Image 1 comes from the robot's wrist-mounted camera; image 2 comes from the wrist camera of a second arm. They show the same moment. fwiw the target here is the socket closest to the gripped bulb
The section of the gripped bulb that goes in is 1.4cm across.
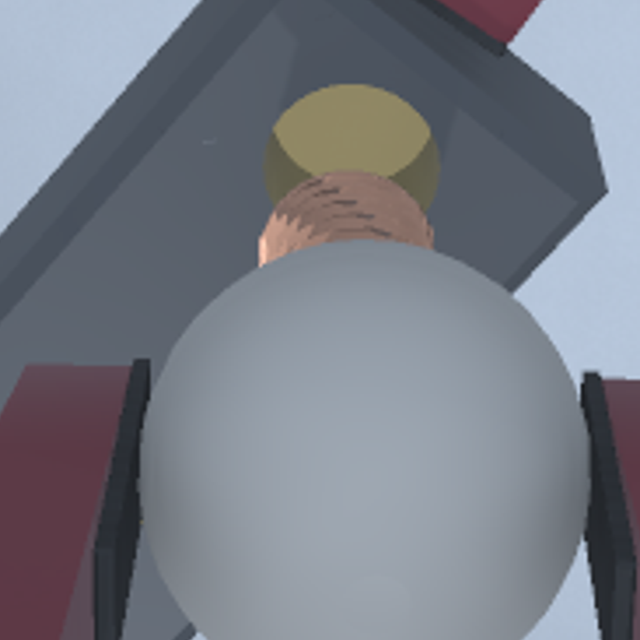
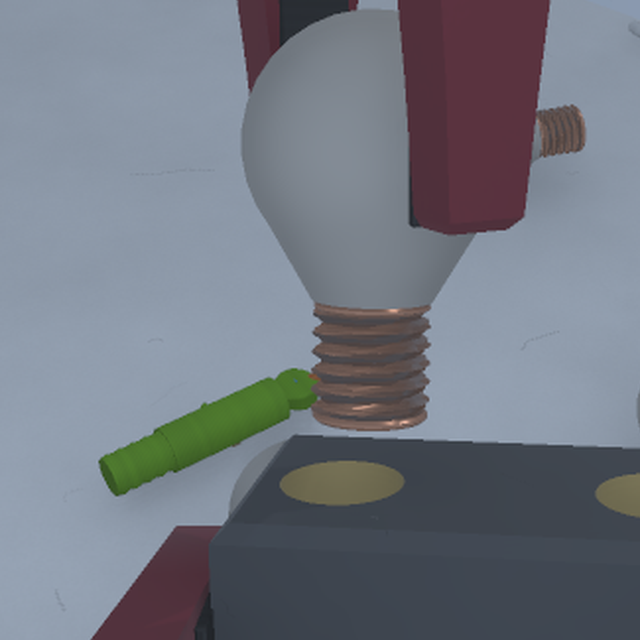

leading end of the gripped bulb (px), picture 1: (346, 245)
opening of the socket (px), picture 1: (351, 167)
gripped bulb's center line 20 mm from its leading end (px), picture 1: (357, 376)
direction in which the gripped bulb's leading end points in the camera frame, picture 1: [-0.05, -0.36, 0.93]
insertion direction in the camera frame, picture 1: [0.00, -0.30, 0.96]
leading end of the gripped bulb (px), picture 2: (369, 418)
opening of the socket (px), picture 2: (342, 482)
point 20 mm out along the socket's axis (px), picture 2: (339, 315)
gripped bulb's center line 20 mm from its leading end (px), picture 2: (373, 247)
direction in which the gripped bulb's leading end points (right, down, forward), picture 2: [-0.03, 0.99, 0.15]
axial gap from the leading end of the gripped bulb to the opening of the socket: 0.73 cm
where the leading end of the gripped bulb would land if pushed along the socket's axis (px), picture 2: (370, 476)
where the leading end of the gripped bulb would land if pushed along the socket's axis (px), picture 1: (347, 208)

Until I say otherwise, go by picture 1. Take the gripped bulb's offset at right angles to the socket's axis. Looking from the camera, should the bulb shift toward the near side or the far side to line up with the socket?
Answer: Near side

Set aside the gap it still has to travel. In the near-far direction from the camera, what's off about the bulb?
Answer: It's too far from the camera.

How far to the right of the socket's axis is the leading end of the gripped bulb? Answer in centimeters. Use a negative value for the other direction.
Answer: -0.02

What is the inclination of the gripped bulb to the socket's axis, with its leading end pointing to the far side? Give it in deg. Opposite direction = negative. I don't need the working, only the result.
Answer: -4

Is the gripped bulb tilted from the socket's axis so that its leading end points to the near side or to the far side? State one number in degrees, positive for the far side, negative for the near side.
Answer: -4

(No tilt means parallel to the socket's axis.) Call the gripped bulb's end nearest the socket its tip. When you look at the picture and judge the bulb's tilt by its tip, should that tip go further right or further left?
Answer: The tip should go further right.

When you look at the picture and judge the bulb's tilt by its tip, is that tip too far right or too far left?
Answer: The tip is too far left.

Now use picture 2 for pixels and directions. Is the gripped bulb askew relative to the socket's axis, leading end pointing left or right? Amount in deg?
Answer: 2° left

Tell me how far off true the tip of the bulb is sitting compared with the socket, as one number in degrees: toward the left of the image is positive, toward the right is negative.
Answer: 2°

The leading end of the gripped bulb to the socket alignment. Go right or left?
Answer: left

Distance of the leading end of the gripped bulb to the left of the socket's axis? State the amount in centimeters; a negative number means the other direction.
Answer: -0.33
